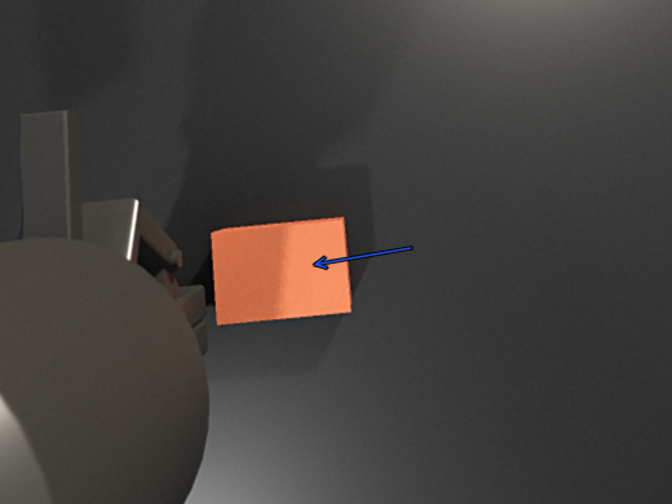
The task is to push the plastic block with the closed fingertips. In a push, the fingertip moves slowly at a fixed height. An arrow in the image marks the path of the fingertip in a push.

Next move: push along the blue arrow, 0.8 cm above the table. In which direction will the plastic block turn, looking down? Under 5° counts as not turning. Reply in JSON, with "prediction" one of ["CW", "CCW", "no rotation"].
{"prediction": "no rotation"}
